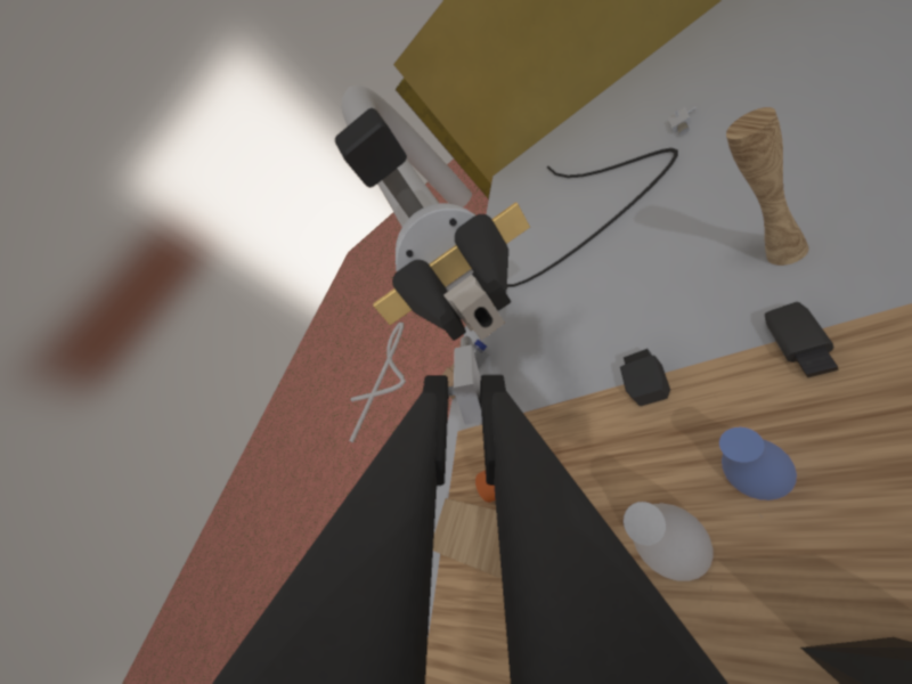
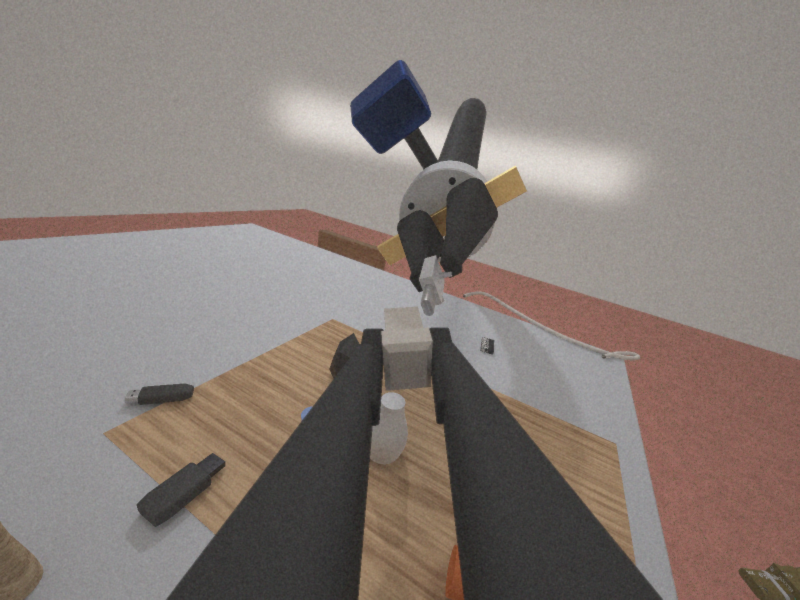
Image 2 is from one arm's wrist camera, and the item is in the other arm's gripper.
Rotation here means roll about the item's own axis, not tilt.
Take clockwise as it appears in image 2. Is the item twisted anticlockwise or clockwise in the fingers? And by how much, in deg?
clockwise, 13°
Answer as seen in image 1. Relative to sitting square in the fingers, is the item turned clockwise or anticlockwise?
anticlockwise
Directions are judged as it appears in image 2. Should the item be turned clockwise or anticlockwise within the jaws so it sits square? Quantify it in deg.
anticlockwise, 13°
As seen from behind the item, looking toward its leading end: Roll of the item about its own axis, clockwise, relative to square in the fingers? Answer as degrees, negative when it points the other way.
-13
